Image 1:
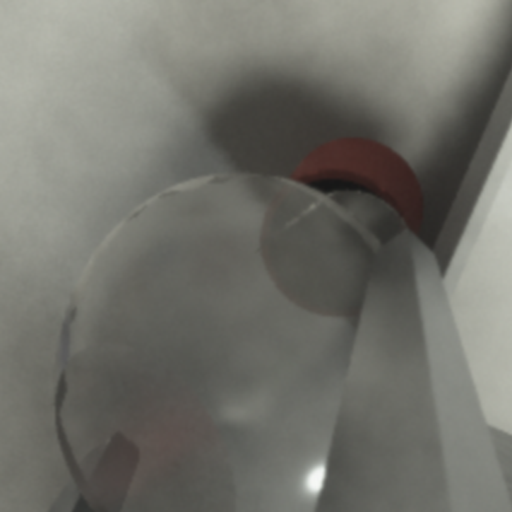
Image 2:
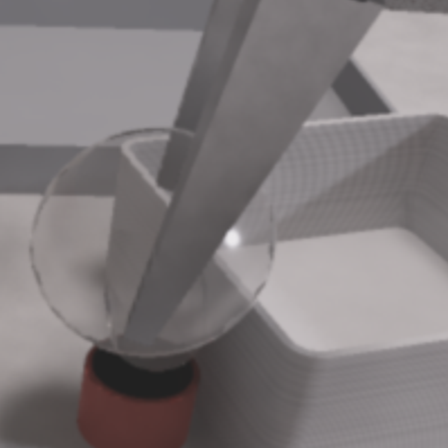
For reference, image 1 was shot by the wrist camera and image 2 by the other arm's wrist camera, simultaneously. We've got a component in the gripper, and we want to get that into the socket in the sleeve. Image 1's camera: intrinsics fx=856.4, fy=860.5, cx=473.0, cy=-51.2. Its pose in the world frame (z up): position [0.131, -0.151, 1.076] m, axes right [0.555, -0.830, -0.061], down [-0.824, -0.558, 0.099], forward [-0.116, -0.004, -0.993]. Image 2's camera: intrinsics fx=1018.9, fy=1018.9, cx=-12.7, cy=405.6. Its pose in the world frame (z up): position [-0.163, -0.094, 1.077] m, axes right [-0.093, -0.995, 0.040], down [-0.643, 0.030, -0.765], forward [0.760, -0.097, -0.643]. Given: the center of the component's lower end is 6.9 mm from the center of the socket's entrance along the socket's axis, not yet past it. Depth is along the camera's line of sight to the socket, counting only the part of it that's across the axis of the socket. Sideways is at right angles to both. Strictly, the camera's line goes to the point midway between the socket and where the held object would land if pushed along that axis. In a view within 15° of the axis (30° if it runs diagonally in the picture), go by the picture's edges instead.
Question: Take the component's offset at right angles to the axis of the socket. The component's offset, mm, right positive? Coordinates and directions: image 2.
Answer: 2.7 mm

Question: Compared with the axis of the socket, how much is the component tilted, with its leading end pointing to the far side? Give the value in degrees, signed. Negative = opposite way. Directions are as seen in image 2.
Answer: 19

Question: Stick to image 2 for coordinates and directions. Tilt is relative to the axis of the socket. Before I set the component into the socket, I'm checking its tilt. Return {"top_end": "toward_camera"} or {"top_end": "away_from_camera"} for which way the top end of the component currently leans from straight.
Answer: {"top_end": "toward_camera"}

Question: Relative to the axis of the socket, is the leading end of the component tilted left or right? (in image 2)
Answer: Right

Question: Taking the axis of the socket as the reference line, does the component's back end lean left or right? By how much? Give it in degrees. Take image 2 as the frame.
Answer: Left, 9 degrees

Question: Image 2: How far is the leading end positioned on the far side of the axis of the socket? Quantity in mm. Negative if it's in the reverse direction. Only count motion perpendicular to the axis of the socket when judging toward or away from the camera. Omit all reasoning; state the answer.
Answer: 6.8

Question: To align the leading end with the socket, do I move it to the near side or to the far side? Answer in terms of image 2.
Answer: Near side
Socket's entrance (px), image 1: (335, 244)
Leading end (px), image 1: (363, 251)
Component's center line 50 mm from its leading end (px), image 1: (176, 421)
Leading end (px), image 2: (158, 332)
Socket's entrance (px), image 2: (142, 366)
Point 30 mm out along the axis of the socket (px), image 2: (158, 270)
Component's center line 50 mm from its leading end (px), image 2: (146, 199)
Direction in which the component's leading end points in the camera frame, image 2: [0.19, 0.55, 0.82]
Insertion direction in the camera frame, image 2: [-0.04, 0.77, 0.64]
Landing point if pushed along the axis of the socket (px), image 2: (155, 353)
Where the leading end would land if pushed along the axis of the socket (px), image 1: (369, 235)

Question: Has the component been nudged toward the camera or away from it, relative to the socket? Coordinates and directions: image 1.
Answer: Toward it

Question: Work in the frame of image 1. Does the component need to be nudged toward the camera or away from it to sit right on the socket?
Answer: Away from it
